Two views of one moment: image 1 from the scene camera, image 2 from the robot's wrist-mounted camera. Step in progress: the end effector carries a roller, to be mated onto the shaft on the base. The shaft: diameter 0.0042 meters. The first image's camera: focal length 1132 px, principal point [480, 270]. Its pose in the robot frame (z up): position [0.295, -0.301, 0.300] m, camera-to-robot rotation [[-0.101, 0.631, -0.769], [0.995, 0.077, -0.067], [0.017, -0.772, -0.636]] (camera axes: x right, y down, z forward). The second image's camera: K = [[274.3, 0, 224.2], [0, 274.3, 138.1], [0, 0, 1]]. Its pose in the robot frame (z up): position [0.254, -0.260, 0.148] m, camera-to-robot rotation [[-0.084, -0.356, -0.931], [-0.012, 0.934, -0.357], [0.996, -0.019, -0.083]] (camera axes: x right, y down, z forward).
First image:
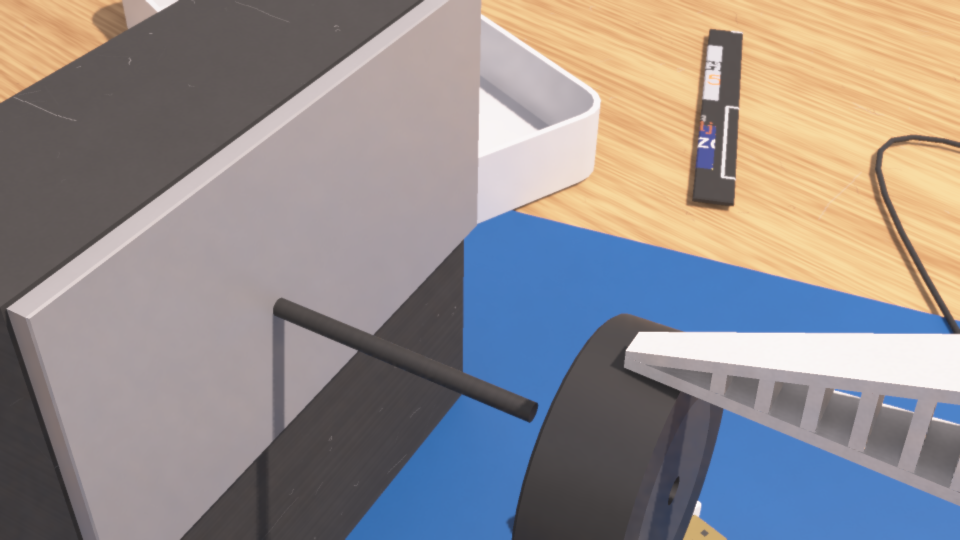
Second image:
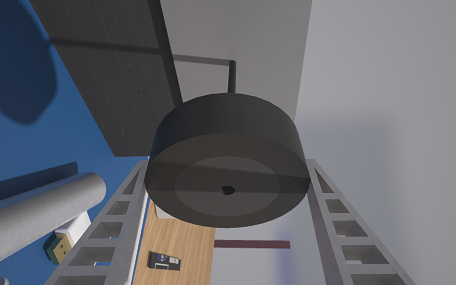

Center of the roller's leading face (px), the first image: [578, 454]
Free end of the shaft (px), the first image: [533, 412]
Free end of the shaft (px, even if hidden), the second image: [229, 136]
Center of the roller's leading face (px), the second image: [226, 149]
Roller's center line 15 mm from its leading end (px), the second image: [227, 181]
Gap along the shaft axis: 12 mm
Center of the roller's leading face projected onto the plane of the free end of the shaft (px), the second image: [227, 128]
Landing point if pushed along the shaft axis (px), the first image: [521, 430]
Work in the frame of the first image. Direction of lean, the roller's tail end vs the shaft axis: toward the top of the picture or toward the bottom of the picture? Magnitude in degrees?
Up, 1.9°
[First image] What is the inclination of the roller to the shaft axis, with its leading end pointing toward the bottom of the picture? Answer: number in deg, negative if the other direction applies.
1.9
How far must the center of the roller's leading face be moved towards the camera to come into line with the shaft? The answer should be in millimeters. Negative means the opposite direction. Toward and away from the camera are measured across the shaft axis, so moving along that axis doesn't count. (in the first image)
-3
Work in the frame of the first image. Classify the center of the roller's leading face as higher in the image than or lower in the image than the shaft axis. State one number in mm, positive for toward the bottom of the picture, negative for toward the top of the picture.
4
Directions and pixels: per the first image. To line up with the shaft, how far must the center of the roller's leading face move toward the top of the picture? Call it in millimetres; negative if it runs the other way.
4
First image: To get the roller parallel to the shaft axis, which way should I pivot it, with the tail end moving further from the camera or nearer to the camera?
Further
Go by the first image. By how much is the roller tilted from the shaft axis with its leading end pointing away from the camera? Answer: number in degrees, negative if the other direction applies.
1.9
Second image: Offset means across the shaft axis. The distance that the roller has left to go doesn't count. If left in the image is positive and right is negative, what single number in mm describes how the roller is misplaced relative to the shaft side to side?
+1 mm
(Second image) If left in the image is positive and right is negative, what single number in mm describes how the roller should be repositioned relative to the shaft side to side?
-1 mm
